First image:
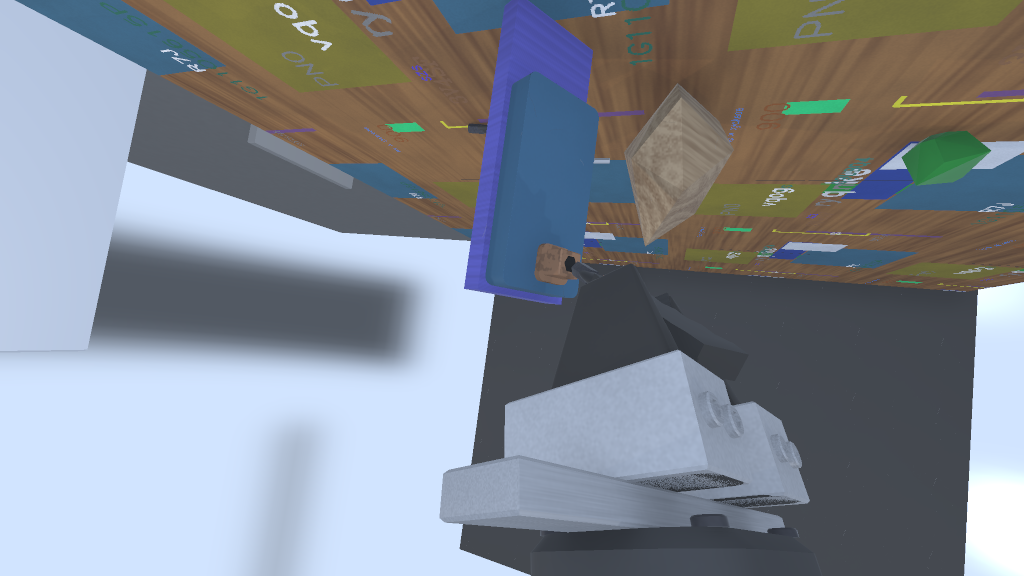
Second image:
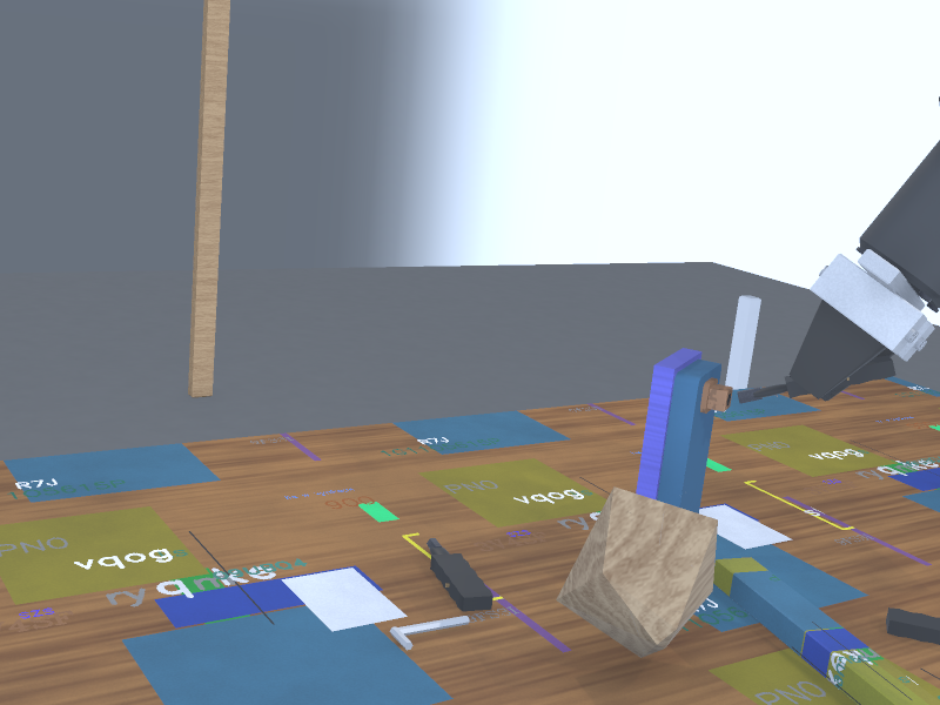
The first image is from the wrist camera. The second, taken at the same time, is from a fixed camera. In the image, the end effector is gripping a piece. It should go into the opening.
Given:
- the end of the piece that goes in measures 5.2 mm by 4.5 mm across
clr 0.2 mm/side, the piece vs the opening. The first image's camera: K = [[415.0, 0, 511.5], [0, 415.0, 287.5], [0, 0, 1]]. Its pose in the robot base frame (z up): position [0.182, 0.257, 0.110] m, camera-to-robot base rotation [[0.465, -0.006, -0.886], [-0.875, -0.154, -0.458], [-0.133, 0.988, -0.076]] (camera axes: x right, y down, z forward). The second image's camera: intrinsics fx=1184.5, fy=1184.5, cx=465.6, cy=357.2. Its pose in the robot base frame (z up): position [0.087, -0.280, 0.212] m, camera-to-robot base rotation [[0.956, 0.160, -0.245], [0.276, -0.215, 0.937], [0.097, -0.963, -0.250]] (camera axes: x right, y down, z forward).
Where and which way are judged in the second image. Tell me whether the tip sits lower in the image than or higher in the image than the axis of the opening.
higher

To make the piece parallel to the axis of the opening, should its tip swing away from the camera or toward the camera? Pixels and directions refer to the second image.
away

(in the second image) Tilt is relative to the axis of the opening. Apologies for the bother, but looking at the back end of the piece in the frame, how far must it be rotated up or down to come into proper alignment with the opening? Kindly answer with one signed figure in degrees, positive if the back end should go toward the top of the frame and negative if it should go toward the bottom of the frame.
-25°

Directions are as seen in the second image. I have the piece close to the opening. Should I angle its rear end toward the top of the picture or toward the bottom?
Bottom

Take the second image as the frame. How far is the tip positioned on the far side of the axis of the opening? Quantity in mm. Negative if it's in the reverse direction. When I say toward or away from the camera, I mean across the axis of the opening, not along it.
-0.3

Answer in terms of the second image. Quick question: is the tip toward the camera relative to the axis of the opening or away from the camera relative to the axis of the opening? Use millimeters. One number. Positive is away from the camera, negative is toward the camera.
-0.3
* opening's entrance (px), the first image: [570, 264]
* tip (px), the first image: [578, 268]
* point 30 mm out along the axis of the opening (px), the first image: [654, 261]
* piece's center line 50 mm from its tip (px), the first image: [689, 342]
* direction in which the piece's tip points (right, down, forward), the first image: [-0.31, -0.34, 0.88]
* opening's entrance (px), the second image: [728, 399]
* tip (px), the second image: [738, 397]
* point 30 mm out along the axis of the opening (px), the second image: [805, 416]
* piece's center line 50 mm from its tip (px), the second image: [869, 369]
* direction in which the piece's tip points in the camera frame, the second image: [-0.94, 0.22, 0.25]
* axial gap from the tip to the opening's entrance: 3.6 mm
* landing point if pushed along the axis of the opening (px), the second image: [729, 395]
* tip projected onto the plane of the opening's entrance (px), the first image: [569, 269]

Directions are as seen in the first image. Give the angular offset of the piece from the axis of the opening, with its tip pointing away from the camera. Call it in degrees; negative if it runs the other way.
20

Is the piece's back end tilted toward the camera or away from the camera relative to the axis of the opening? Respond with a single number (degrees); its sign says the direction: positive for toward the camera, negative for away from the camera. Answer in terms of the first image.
20
